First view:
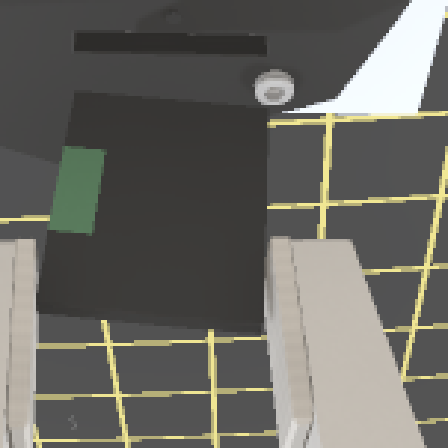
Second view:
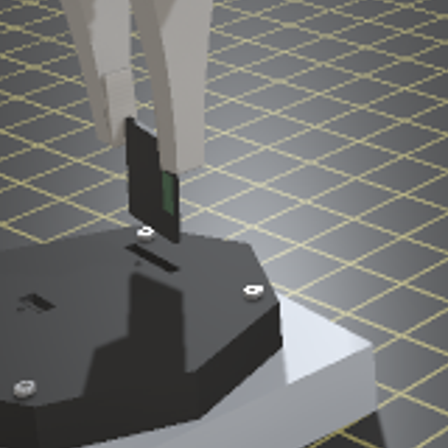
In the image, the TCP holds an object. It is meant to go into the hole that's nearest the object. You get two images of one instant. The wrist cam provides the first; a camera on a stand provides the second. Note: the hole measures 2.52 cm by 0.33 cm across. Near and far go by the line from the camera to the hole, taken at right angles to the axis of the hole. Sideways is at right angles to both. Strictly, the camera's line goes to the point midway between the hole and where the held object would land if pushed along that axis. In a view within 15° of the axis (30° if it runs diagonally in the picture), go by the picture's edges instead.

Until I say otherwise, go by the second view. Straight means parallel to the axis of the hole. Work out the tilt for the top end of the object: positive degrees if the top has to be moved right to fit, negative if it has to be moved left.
-2°
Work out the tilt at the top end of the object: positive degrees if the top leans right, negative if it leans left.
+2°
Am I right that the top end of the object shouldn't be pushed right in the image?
Yes
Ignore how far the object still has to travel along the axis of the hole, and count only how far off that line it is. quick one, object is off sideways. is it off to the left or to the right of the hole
to the right
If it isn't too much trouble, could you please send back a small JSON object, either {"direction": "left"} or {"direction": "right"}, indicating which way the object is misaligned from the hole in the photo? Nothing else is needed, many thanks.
{"direction": "right"}
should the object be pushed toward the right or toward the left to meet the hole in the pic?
toward the left
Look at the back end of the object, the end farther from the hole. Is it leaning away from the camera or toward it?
Toward it
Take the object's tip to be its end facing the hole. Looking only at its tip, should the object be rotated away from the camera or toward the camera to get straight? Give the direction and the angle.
Toward the camera, 5°
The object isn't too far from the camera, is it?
Yes, it is.
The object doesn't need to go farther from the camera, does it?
No, it doesn't.
